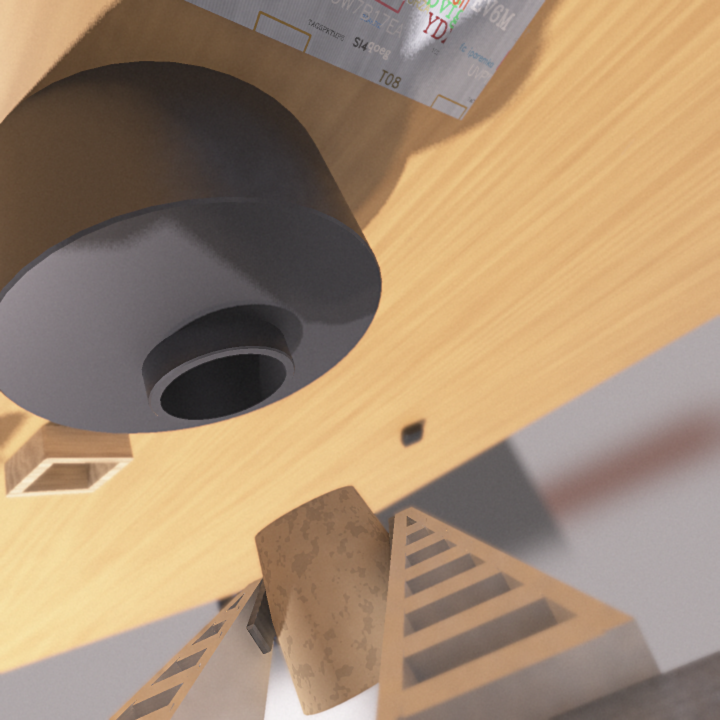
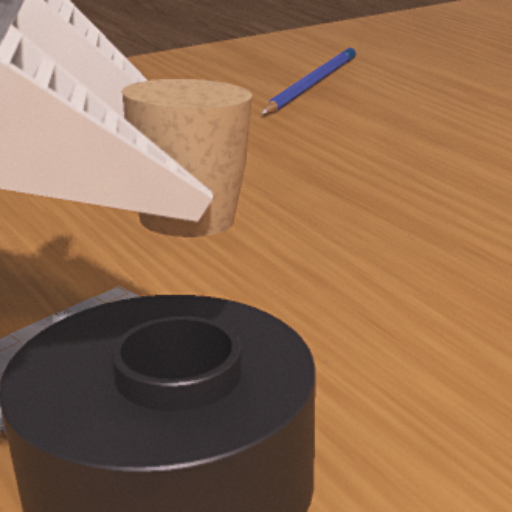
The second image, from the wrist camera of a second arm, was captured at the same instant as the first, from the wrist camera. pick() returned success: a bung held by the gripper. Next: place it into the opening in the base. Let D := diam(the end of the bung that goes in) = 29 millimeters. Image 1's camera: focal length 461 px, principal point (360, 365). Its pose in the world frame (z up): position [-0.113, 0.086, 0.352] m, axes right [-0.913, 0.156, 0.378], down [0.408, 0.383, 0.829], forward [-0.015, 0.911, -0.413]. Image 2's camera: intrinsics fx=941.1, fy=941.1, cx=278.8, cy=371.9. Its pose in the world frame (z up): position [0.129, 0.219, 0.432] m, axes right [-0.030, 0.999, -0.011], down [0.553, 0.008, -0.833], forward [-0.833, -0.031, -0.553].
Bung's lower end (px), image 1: (305, 512)
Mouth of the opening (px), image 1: (226, 389)
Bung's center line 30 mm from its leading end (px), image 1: (370, 654)
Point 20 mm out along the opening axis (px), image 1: (249, 466)
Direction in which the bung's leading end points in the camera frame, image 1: [-0.47, -0.81, 0.36]
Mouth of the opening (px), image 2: (176, 347)
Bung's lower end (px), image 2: (186, 220)
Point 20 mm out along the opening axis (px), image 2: (170, 281)
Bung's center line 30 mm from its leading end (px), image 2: (187, 100)
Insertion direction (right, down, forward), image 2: [0.01, 0.83, 0.55]
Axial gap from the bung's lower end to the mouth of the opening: 33.4 mm
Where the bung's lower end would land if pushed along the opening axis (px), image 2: (194, 333)
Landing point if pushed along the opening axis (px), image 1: (261, 382)
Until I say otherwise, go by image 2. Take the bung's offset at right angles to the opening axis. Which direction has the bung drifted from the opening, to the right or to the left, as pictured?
It has drifted to the right.
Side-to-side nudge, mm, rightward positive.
-5.2 mm
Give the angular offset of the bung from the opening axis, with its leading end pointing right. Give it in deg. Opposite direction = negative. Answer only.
-4
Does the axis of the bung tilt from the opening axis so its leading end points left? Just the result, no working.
Yes
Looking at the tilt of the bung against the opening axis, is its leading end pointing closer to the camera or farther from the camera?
Closer
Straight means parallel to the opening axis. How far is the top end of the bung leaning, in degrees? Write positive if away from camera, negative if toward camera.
+4°
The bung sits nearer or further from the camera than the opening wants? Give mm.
Further, 6.8 mm.
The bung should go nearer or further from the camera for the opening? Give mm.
Nearer, 6.8 mm.
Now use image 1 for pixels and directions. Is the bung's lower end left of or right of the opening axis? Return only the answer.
Right
